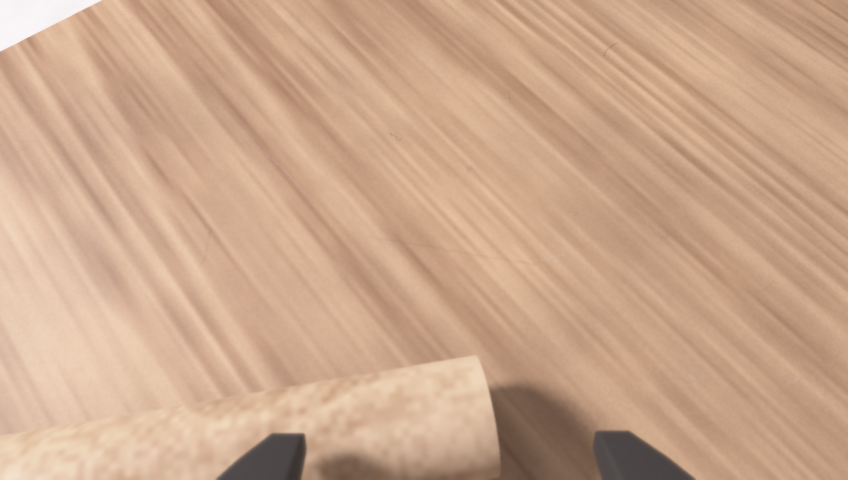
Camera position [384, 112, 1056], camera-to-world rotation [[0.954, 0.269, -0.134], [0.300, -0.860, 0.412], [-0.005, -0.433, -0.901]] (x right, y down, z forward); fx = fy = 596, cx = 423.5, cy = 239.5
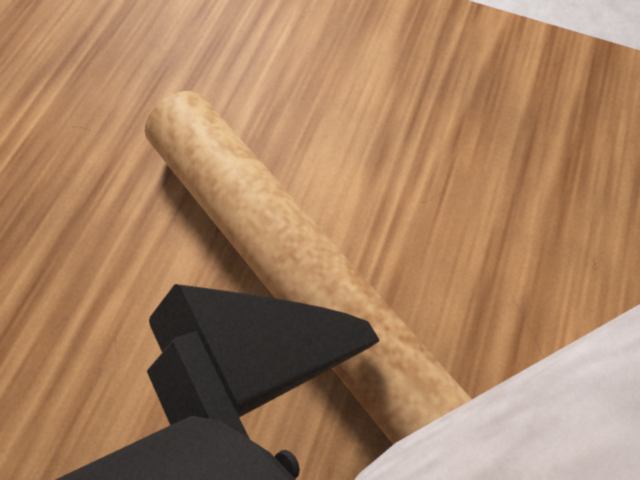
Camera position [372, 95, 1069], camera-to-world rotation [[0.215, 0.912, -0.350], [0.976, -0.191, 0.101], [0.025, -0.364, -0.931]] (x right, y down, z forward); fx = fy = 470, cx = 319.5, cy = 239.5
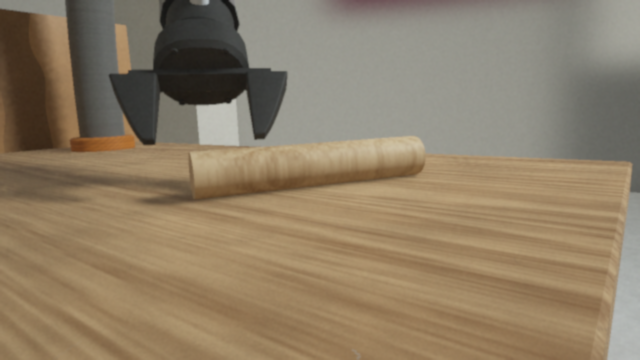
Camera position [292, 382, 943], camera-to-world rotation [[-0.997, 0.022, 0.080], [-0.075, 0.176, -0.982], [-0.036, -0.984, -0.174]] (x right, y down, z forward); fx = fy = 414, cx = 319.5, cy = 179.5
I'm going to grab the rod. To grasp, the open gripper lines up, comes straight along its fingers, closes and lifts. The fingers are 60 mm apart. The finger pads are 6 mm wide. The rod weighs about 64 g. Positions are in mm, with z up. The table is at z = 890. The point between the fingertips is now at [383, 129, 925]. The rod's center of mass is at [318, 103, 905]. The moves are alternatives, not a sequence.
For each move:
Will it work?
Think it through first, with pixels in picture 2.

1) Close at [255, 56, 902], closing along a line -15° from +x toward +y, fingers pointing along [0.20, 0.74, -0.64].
Open fingertips: [141, 212] and [167, 87]
Their height above the table: 12 mm
Way in: clear.
The fingers overlap it by 5 mm from their tips.
They only catch its edge, so the first finger pushes it aside.
Answer: No

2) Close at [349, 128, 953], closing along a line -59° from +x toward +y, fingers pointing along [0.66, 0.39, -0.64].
Open fingertips: [329, 383] and [489, 225]
Their height above the table: 63 mm
Way in: clear.
Between the pads: nothing. They close 41 mm to the side of it.
Answer: No

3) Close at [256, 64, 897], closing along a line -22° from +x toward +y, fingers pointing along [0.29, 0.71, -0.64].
Open fingertips: [158, 214] and [197, 93]
Their height above the table: 7 mm
Way in: clear.
The fingers overlap it by 15 mm from their tips.
They meet a corner or a slope.
That's too steep for friction to hold.
Answer: No
